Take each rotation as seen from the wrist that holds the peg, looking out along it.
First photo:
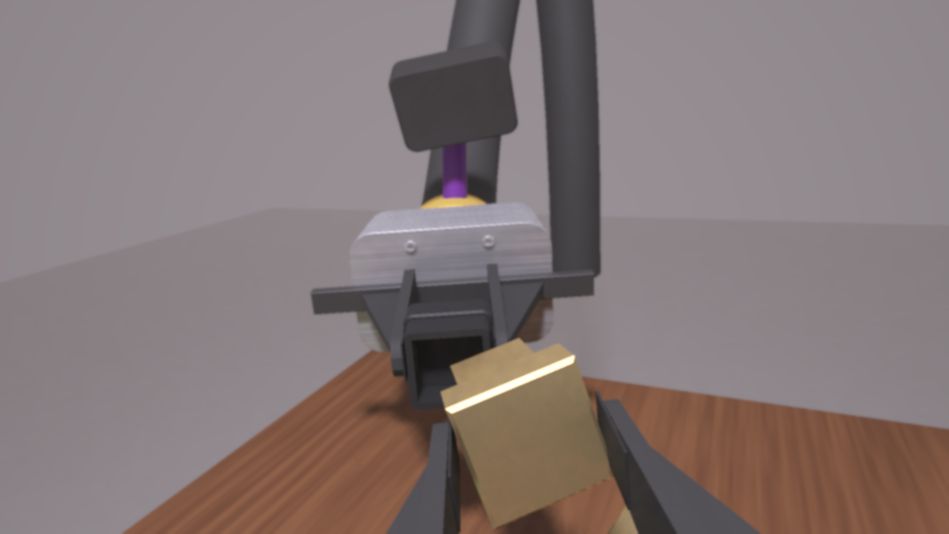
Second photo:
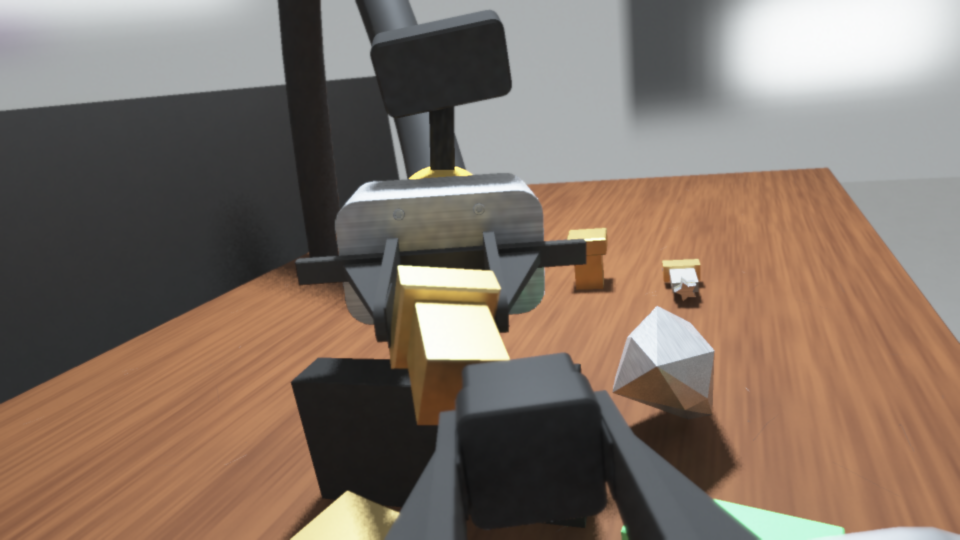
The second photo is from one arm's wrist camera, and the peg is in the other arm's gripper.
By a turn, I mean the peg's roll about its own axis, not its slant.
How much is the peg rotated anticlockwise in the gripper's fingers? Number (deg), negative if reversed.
12

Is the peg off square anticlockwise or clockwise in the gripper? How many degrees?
Anticlockwise, 12°
